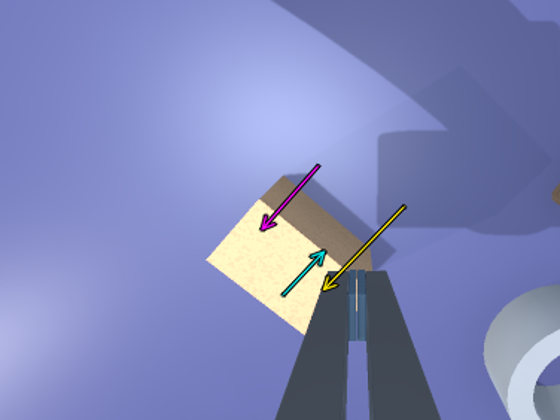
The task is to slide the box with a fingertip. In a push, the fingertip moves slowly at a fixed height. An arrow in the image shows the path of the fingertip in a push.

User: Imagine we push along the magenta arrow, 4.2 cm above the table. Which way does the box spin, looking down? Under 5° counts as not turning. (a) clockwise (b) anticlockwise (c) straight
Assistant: b
